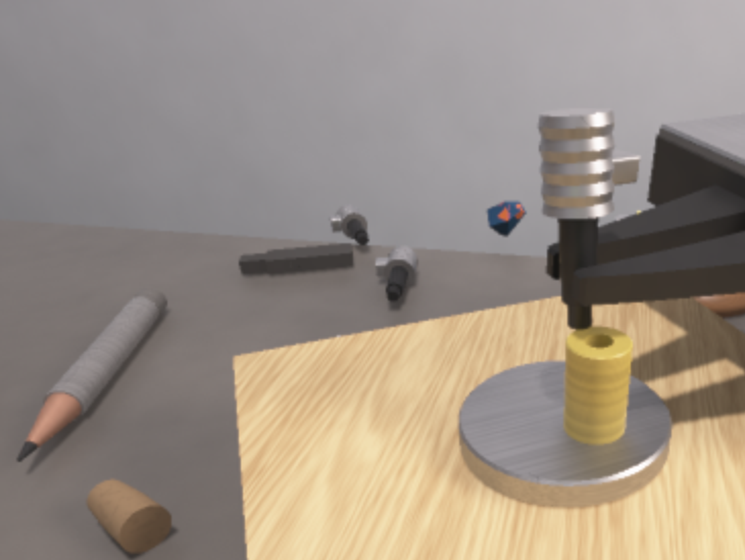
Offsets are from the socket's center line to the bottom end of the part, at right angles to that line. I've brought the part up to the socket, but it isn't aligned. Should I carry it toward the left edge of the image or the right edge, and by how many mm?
The right edge, 5.0 mm
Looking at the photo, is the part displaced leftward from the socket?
Yes
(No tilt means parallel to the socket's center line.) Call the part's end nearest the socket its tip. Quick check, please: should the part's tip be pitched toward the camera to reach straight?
No
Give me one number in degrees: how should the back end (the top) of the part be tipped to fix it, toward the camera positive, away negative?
+5°
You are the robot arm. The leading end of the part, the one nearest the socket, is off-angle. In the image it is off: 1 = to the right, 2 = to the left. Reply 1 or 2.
1
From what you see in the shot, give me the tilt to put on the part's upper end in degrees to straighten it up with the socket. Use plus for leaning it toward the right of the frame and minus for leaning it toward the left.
3°
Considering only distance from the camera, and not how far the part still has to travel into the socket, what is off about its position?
It is too far from the camera
